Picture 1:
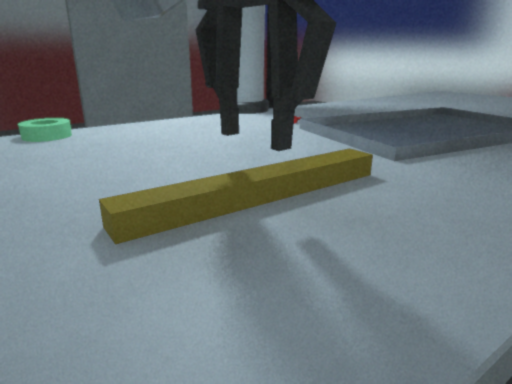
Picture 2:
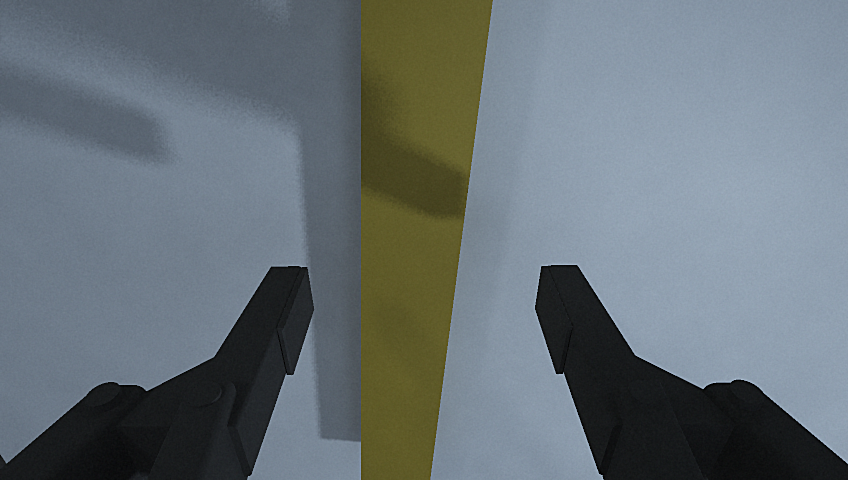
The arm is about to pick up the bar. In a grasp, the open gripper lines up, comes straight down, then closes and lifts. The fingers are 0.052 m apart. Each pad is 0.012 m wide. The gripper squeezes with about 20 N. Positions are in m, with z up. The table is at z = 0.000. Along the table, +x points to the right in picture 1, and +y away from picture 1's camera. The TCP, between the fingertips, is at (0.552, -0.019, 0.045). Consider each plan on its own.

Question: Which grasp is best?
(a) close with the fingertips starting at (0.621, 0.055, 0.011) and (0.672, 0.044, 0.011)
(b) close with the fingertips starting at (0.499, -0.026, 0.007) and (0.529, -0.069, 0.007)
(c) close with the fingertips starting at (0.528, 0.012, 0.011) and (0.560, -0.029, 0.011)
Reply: (b)

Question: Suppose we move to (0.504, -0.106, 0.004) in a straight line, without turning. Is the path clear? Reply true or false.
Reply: false

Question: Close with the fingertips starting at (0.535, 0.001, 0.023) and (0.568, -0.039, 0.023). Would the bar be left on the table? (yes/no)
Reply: yes

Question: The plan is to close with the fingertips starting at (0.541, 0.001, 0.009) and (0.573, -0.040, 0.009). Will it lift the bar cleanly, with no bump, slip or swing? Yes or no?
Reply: Yes

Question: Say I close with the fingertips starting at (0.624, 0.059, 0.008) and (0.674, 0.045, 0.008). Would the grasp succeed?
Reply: No.

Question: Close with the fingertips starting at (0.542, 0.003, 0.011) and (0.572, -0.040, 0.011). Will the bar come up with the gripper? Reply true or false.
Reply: true

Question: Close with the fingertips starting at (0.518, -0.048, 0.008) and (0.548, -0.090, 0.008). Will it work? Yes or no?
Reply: No
